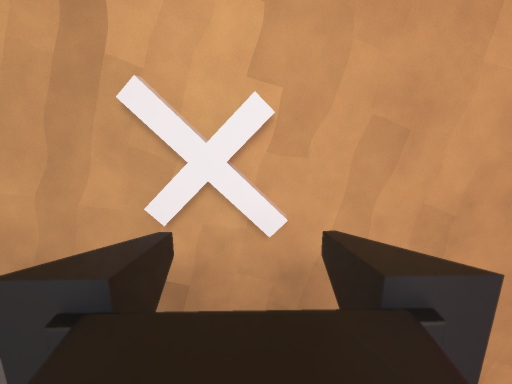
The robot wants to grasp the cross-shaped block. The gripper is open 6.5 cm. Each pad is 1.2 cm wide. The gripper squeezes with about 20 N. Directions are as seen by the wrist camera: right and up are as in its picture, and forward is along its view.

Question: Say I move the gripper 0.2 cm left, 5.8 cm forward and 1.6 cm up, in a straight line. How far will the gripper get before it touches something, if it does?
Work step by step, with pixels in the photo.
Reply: Path of the gripper's tip: [248, 243] to [247, 202]
Height above the table: 8.9 cm to 2.9 cm
Nothing is in the way.
Answer: All the way

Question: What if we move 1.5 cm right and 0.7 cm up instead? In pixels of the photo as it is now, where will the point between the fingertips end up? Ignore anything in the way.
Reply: [281, 227]

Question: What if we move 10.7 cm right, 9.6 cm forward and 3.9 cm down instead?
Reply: [393, 274]

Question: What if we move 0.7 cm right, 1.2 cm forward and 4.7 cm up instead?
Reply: [263, 140]

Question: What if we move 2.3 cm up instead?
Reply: [248, 191]
